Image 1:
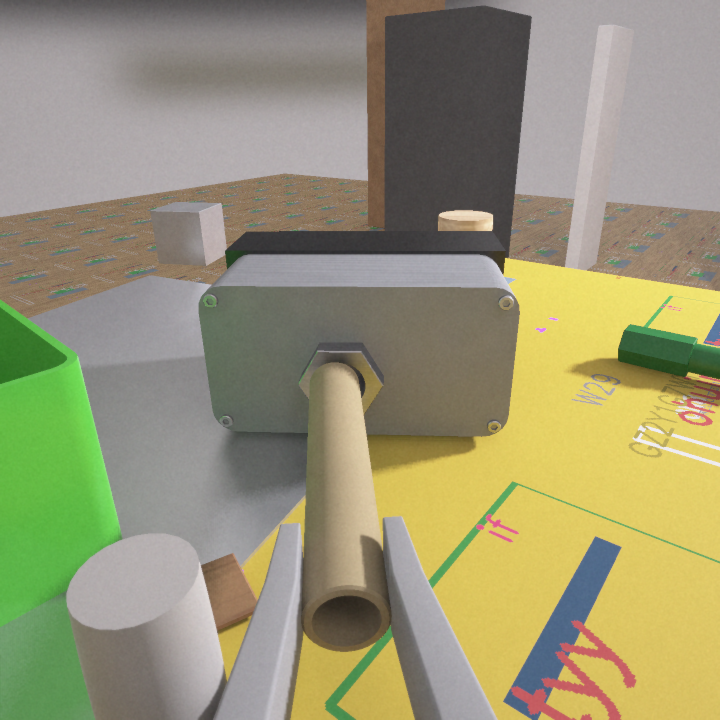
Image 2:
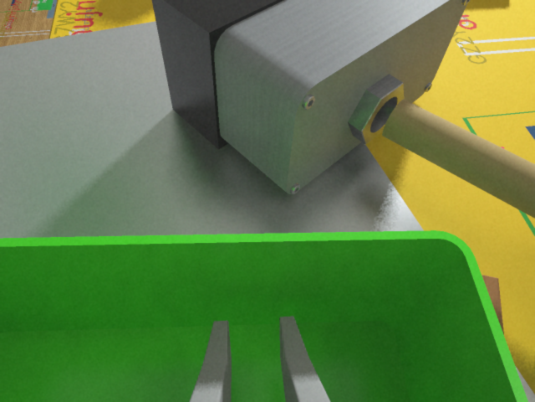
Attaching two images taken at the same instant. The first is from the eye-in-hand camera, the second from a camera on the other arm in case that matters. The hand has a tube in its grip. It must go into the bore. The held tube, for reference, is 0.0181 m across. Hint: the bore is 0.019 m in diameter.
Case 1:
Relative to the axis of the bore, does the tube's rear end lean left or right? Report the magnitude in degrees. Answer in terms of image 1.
right, 7°
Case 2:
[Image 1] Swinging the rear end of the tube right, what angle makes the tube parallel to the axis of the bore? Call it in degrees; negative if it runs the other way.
-7
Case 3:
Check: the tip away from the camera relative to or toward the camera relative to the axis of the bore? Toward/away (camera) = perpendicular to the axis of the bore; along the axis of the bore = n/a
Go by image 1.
toward
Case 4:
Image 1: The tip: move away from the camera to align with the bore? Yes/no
yes
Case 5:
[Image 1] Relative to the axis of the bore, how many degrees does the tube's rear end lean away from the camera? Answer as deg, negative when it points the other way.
-2
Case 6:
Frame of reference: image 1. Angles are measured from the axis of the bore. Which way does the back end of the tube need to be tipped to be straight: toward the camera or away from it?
The back end needs to be tipped away from the camera.
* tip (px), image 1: (334, 384)
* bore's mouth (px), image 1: (340, 385)
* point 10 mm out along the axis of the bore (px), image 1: (337, 398)
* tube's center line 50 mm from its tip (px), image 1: (338, 463)
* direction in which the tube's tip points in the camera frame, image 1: [-0.06, -0.41, 0.91]
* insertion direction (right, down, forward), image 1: [0.06, -0.42, 0.90]
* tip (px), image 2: (393, 118)
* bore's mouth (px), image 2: (383, 115)
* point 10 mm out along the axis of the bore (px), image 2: (401, 126)
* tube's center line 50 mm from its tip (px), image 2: (502, 174)
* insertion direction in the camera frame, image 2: [-0.69, -0.61, 0.40]
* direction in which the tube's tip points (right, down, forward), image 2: [-0.77, -0.53, 0.35]
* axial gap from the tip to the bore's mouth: 5.5 mm
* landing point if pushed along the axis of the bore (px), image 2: (383, 111)
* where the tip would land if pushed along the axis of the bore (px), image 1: (335, 378)
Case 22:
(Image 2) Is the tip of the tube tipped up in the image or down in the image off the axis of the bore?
down
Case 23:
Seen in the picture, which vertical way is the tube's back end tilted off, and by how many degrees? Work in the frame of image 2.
Up, 6°
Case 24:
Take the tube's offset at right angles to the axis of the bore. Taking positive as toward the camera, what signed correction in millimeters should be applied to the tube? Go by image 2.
-3.2 mm
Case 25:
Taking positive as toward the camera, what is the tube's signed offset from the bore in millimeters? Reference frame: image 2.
+3.2 mm
